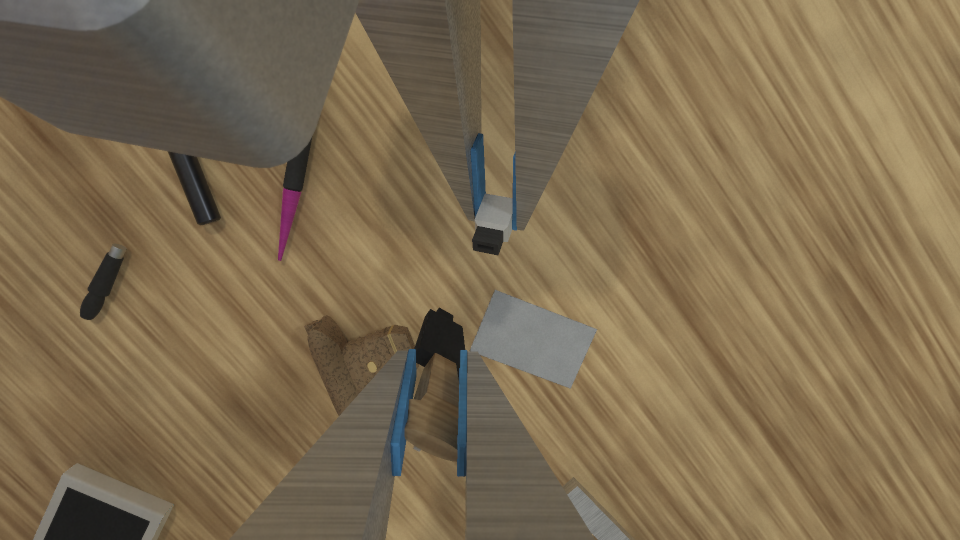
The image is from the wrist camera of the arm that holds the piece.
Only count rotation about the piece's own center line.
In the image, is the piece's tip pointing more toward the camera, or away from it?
away

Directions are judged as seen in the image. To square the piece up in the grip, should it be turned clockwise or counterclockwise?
counterclockwise

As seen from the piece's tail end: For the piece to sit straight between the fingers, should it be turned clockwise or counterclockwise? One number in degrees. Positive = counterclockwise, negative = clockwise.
32

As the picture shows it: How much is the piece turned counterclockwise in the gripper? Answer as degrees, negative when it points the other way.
-32

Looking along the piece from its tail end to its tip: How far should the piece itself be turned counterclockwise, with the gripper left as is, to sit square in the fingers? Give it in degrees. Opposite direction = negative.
32
